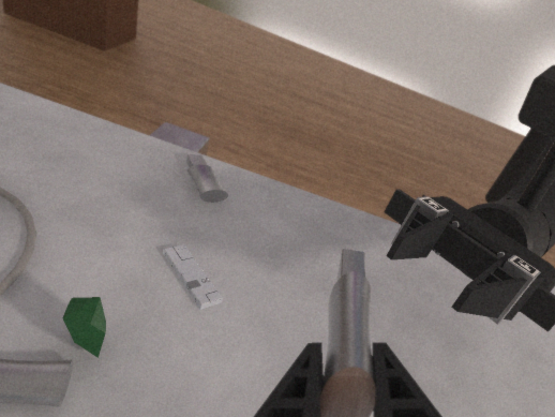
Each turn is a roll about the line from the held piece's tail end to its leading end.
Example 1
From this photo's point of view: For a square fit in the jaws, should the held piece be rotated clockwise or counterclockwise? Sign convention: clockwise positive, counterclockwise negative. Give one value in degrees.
-10
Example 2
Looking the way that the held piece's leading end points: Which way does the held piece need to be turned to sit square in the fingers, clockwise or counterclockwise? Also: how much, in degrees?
counterclockwise, 10 deg
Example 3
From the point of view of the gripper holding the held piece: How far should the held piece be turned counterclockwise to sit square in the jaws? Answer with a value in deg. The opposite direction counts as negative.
+10
